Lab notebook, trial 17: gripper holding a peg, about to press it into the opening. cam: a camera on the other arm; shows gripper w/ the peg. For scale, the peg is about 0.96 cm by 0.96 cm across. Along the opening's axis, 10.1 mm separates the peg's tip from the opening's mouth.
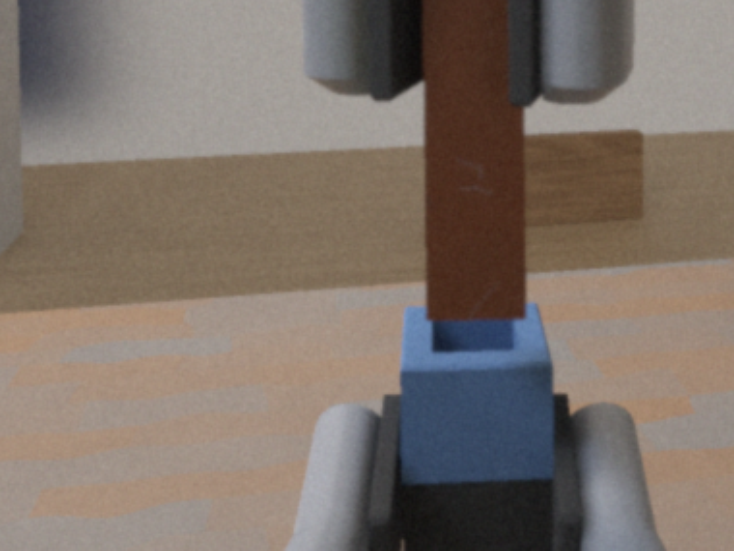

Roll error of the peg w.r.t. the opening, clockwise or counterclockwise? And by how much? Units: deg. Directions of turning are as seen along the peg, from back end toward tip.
Clockwise, 2°
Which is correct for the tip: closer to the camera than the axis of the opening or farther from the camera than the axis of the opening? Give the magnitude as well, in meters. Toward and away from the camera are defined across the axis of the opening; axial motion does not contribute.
Closer, 0.0160 m
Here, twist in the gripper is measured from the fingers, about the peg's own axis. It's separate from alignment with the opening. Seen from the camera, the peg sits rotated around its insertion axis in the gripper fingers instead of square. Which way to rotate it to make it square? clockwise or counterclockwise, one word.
clockwise
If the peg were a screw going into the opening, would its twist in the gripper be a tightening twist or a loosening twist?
It would be a loosening twist of 15 degrees.
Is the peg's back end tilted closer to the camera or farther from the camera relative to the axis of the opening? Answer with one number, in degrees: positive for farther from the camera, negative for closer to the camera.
4
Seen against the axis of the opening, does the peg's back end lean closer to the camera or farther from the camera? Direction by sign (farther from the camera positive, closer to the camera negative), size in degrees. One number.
4
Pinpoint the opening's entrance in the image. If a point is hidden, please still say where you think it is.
(474, 332)
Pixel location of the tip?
(476, 303)
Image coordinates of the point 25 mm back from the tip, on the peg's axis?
(473, 54)
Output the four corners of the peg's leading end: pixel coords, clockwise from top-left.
(430, 288), (521, 287), (526, 319), (426, 321)
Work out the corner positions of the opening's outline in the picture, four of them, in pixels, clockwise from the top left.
(431, 316), (513, 313), (520, 350), (431, 353)
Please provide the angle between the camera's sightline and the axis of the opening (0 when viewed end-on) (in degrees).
66°
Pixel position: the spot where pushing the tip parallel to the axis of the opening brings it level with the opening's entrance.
(476, 400)
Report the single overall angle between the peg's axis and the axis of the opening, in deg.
4°
